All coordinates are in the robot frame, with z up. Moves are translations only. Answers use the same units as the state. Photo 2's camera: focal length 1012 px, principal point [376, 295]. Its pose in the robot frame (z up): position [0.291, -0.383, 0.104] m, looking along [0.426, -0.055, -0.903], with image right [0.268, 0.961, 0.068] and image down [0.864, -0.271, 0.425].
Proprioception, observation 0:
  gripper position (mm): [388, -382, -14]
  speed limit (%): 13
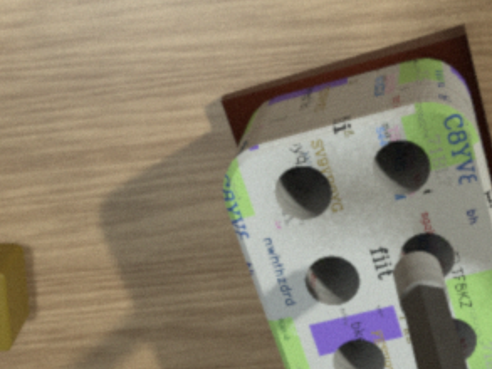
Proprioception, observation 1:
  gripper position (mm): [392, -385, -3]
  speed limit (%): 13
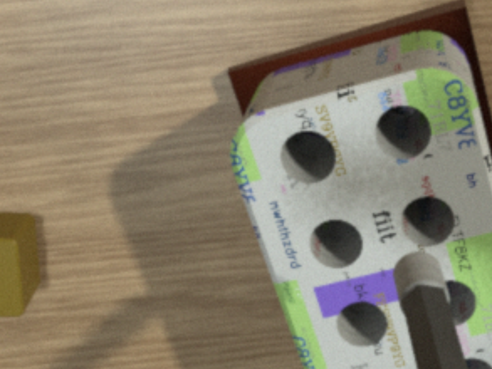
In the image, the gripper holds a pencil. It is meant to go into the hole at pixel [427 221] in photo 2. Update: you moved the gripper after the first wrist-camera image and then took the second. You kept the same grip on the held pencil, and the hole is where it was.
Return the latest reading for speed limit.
13%
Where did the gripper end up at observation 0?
[388, -382, -14]
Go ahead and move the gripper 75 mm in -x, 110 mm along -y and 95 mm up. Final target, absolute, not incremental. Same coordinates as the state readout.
[317, -495, 92]
